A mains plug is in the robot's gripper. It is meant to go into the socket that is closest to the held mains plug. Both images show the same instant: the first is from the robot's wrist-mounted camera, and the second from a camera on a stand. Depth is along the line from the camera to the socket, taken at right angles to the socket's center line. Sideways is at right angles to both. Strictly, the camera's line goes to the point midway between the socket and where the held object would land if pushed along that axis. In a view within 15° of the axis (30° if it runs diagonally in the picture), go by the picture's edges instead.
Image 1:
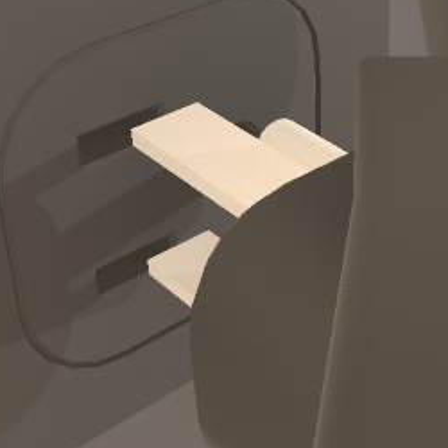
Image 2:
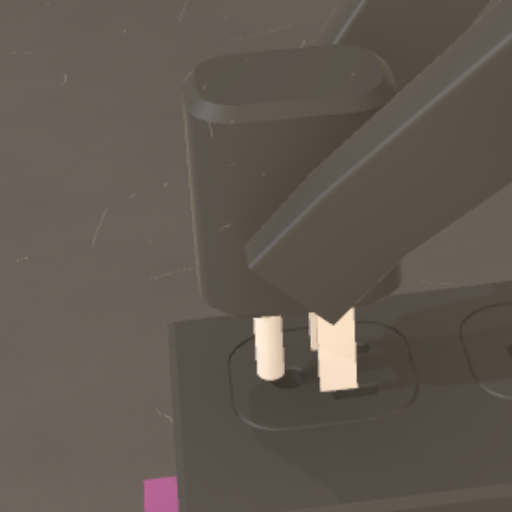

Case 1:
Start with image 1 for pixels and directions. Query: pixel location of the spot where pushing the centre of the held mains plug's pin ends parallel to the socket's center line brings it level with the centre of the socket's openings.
(208, 158)
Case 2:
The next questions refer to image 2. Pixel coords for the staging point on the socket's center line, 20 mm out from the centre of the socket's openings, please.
(312, 276)
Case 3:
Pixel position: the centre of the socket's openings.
(321, 373)
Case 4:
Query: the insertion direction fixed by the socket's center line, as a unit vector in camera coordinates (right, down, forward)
[0.10, 0.91, 0.39]
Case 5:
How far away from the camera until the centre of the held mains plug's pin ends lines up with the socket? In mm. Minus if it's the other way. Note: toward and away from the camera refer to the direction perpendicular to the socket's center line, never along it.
1.1
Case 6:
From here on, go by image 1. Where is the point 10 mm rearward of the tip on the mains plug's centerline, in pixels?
(295, 215)
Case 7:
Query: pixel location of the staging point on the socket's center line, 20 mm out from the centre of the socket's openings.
(343, 284)
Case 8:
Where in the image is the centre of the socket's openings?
(180, 181)
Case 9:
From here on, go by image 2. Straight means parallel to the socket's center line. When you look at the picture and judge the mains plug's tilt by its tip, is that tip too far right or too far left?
The tip is too far left.
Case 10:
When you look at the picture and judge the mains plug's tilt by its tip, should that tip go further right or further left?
The tip should go further right.
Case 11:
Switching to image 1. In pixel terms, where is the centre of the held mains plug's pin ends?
(220, 165)
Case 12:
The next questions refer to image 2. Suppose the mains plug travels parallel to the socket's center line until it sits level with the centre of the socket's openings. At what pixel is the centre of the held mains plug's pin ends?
(305, 378)
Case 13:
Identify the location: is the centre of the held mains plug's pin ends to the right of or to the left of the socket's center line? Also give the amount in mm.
left, 3.0 mm
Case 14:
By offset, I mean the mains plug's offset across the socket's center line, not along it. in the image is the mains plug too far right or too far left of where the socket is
too far left
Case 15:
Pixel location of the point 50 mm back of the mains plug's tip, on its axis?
(289, 114)
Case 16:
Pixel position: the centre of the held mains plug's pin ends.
(304, 370)
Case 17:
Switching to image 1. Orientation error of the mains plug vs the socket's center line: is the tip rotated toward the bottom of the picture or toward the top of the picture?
up
